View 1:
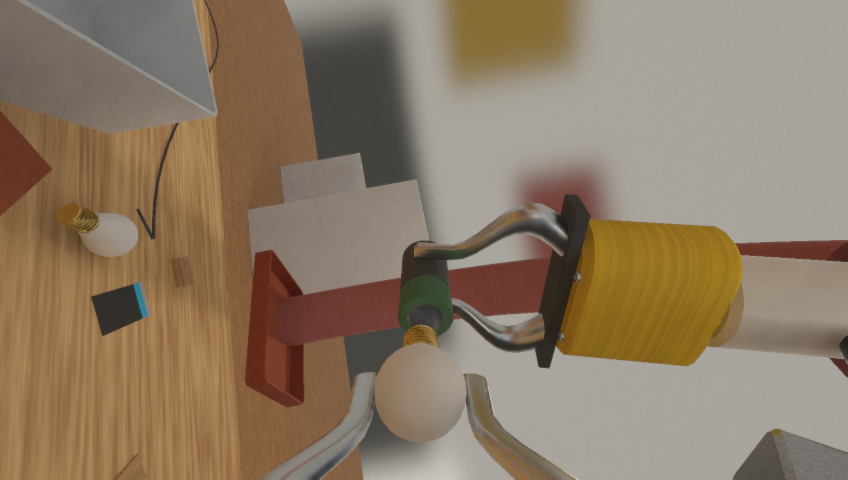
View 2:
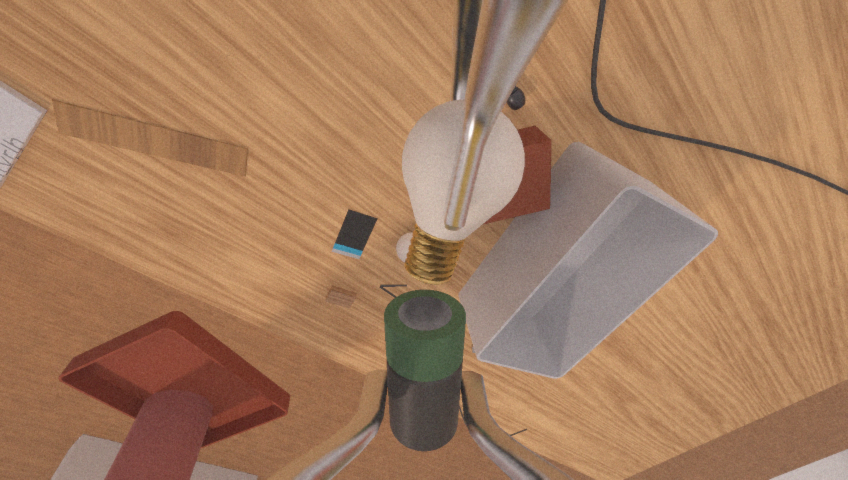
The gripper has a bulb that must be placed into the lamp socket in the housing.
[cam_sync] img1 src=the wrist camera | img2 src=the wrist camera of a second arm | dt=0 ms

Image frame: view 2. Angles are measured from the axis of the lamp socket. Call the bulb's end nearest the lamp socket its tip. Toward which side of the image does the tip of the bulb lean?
Left
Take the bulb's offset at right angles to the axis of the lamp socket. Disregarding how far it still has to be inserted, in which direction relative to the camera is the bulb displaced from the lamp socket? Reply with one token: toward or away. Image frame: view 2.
away
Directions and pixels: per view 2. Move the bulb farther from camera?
No
